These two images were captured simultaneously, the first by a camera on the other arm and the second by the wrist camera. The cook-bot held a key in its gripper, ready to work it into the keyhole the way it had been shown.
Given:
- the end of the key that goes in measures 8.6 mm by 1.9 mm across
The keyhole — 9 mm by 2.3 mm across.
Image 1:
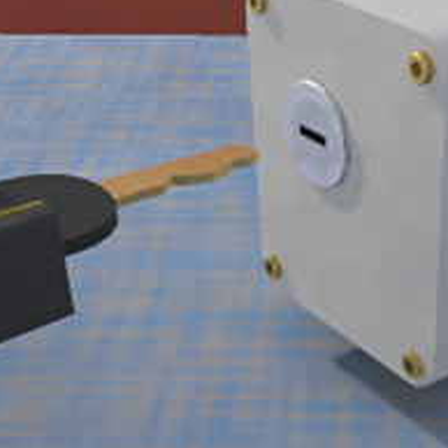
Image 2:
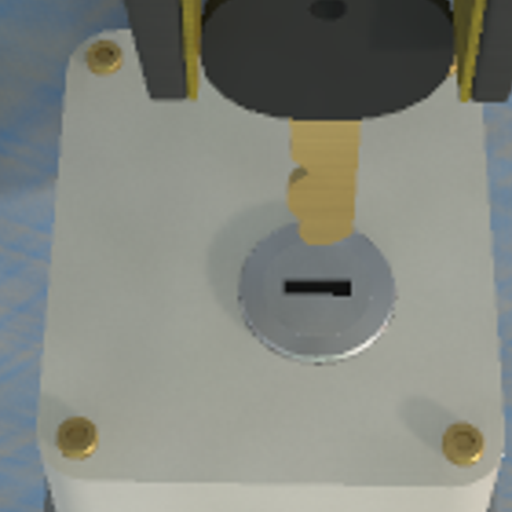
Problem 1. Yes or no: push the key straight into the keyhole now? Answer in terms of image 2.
Yes. It's lined up and straight, so guide it straight in.
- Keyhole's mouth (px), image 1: (312, 135)
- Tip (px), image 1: (255, 153)
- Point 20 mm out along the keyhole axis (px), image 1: (224, 160)
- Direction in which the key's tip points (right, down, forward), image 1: [0.77, -0.34, 0.53]
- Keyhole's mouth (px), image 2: (317, 287)
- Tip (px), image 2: (318, 239)
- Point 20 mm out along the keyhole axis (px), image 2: (320, 214)
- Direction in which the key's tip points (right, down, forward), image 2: [0.04, 0.57, 0.82]
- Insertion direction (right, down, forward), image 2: [0.03, 0.56, 0.82]
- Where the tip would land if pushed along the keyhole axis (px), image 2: (315, 286)
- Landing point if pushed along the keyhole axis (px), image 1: (313, 136)

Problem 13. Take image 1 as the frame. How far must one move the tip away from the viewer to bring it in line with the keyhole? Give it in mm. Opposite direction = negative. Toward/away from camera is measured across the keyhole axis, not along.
0

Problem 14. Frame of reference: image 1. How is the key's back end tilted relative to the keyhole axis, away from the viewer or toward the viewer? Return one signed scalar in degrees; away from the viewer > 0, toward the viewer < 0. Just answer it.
0

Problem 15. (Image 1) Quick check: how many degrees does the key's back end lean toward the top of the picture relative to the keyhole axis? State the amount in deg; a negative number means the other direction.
0
